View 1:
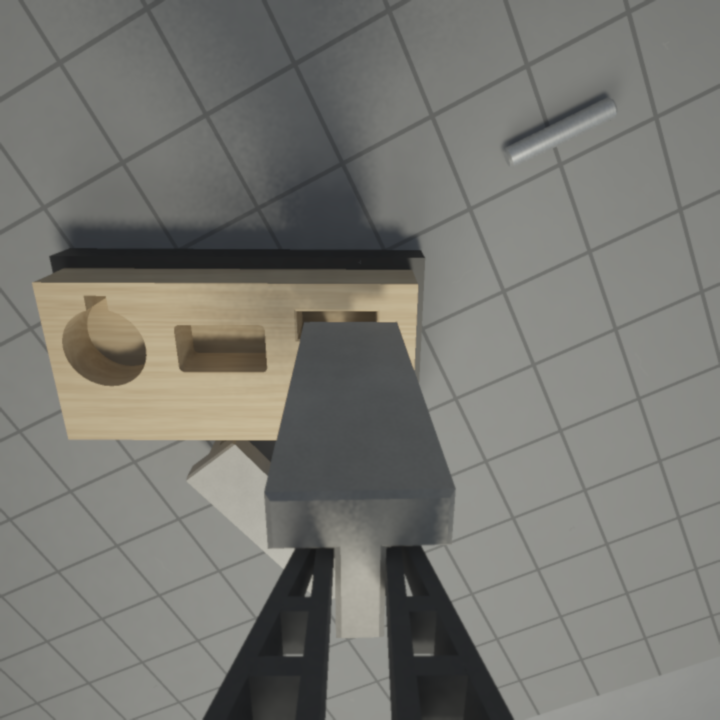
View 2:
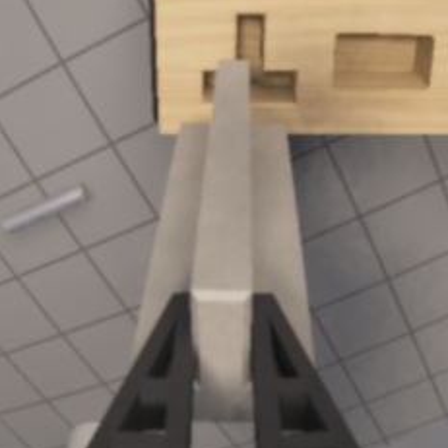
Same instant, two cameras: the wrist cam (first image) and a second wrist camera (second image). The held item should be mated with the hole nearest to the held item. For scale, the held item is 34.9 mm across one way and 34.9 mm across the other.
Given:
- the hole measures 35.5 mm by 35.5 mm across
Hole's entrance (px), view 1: (337, 349)
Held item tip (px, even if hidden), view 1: (351, 364)
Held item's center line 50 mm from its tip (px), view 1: (353, 422)
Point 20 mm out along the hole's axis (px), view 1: (335, 367)
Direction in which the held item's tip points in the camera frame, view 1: [-0.04, -0.34, 0.94]
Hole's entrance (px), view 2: (249, 60)
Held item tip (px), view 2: (233, 108)
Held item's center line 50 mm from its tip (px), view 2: (229, 186)
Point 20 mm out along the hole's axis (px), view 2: (252, 77)
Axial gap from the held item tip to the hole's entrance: 32 mm
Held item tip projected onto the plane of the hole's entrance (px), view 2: (232, 77)
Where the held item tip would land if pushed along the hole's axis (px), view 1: (352, 335)

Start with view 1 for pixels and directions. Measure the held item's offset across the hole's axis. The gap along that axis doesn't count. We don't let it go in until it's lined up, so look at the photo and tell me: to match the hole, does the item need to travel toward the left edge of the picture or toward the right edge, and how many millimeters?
Toward the left edge, 6 mm

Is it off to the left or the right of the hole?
right

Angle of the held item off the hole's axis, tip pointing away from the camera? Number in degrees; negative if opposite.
+3

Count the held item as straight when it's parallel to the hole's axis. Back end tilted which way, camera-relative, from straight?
Toward the camera.

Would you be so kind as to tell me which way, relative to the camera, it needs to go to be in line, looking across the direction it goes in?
Away from the camera

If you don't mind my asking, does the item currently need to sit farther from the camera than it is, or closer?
farther

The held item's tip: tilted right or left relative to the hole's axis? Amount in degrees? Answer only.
Left, 2 degrees

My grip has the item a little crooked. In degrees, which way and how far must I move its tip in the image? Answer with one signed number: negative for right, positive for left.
-2°

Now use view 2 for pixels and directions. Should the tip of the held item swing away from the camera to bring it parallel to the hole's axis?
Yes

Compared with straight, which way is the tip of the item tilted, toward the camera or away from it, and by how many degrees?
Toward the camera, 2°

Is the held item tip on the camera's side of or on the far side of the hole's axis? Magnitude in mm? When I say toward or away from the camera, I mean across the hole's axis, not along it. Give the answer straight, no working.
Far side, 6 mm

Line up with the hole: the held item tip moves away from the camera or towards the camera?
Towards
